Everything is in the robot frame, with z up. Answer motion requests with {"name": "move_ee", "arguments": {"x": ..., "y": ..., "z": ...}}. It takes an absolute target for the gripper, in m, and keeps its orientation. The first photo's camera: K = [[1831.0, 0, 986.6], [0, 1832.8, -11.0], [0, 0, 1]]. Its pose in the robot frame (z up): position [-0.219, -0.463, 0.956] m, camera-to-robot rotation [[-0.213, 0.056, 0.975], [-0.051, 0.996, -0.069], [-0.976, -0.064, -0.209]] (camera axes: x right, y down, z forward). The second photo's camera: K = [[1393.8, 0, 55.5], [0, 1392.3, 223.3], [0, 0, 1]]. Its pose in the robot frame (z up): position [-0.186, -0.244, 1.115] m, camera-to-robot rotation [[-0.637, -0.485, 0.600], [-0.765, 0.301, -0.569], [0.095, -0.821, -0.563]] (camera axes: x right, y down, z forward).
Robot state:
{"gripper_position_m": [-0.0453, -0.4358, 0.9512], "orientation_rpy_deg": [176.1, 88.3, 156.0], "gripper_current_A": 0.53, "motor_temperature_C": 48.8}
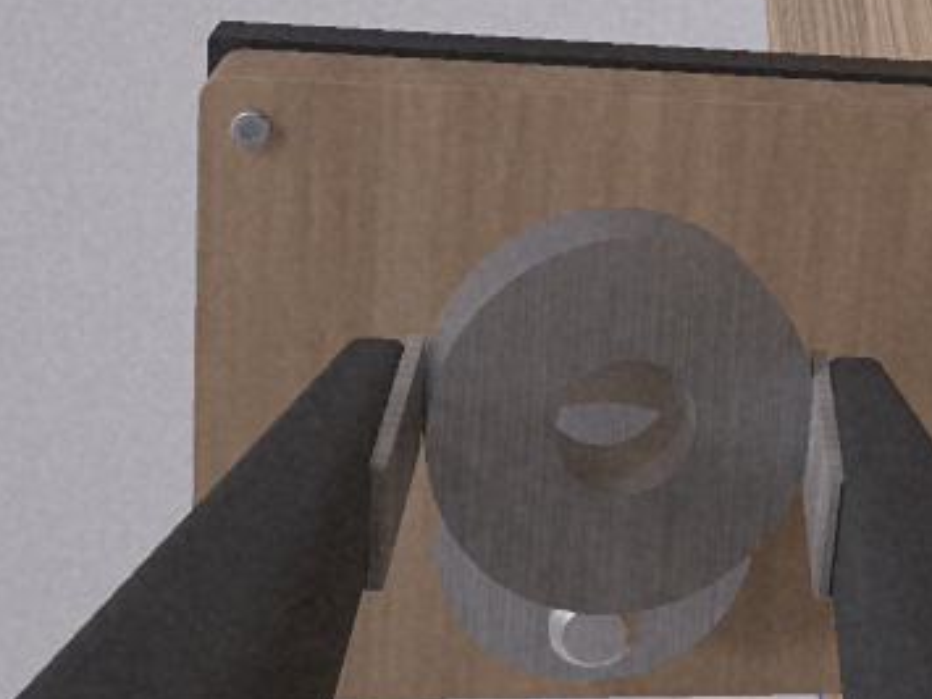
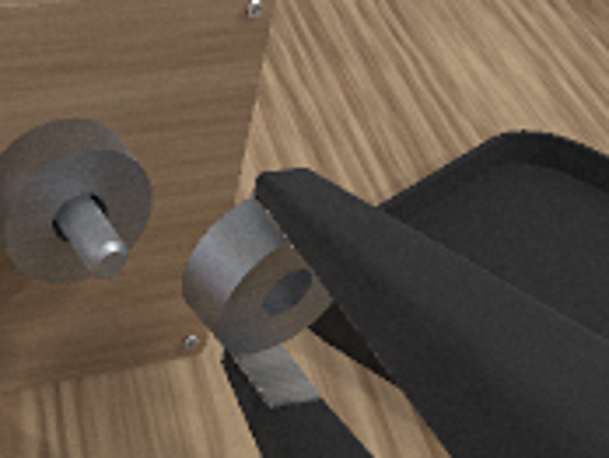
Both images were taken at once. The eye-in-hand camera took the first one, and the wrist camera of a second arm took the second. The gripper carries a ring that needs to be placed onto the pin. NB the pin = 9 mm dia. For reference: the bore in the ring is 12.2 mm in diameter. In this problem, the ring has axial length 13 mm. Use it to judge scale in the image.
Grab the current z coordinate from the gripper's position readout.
0.9512 m
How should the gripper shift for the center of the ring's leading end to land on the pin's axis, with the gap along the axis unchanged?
{"name": "move_ee", "arguments": {"x": -0.0363, "y": -0.4078, "z": 0.9506}}
